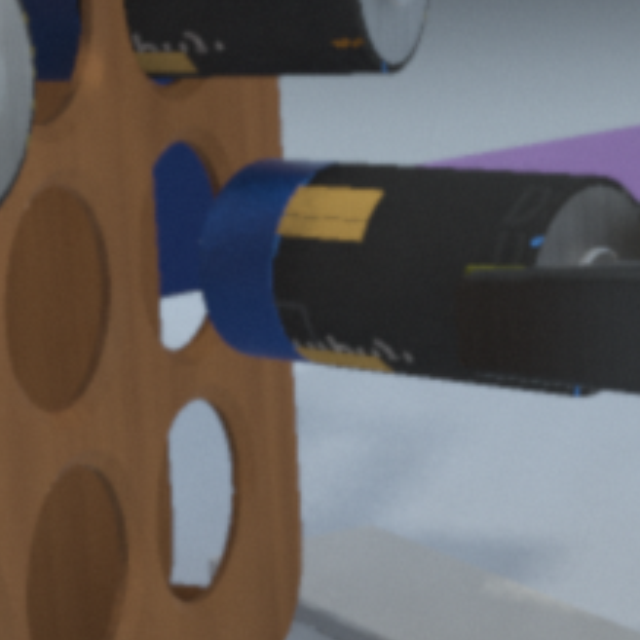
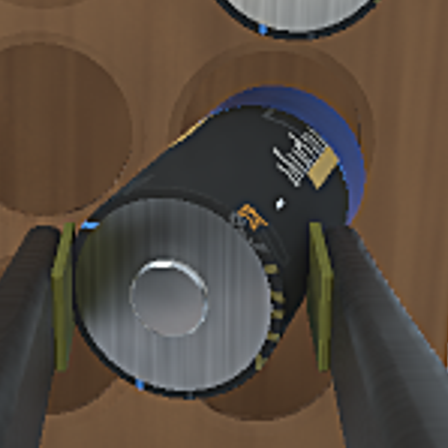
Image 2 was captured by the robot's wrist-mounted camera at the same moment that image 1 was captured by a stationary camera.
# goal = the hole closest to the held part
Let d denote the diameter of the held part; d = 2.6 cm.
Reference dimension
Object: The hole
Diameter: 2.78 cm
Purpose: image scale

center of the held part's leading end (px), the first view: [264, 257]
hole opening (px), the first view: [192, 245]
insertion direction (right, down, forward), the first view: [-0.84, -0.05, 0.54]
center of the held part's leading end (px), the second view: [277, 171]
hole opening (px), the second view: [271, 141]
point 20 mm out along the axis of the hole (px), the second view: [279, 183]
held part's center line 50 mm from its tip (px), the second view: [171, 296]
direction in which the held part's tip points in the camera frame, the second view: [0.30, -0.32, 0.90]
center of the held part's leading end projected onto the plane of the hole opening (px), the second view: [273, 151]
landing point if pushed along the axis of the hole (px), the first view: [194, 256]
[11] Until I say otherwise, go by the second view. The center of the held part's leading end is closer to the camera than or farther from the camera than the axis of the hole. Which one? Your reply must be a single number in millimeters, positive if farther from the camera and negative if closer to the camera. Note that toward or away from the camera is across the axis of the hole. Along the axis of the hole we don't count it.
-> +1.6
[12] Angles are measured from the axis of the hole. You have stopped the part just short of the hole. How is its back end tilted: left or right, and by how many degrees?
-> Left, 17°
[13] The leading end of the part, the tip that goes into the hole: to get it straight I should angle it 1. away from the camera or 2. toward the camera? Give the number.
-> 2
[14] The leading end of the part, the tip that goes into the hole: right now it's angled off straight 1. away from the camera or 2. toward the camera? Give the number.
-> 1
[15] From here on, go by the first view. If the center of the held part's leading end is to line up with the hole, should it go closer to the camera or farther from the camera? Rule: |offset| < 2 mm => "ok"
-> ok
